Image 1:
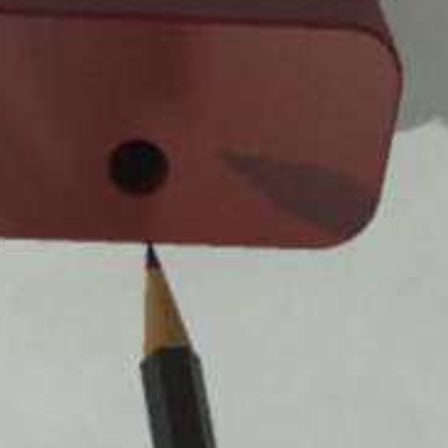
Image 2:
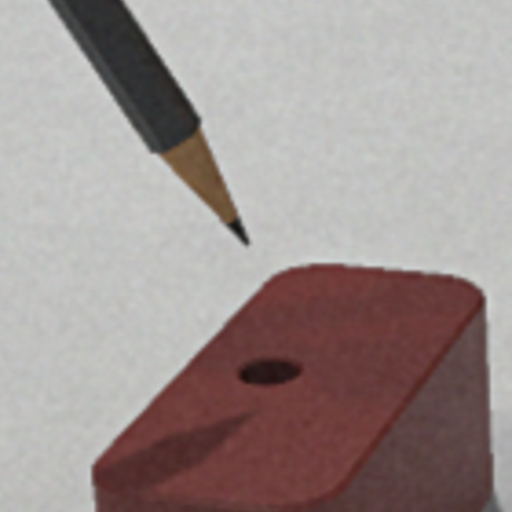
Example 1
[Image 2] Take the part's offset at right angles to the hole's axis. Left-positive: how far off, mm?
1.7 mm
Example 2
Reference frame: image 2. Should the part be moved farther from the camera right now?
Yes
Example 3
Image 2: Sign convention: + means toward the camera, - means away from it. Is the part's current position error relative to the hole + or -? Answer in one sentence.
The error is +.
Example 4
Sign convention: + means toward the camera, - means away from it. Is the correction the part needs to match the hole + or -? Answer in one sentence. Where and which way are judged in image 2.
The correction is -.
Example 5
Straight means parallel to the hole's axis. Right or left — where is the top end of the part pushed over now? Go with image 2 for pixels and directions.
It is pushed over to the left.
